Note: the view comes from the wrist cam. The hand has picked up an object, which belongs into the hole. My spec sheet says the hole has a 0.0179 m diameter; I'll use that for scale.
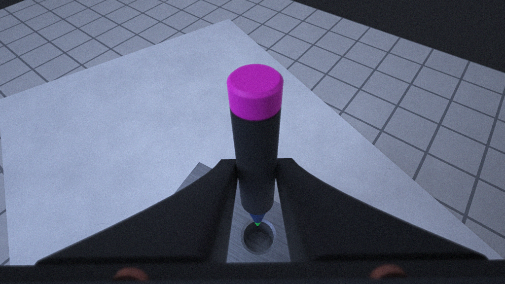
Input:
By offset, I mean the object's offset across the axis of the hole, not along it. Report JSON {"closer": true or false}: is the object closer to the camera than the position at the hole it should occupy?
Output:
{"closer": false}
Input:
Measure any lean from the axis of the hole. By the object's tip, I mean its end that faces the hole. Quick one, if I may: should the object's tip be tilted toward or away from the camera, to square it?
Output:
Away
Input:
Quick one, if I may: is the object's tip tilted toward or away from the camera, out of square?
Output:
Toward
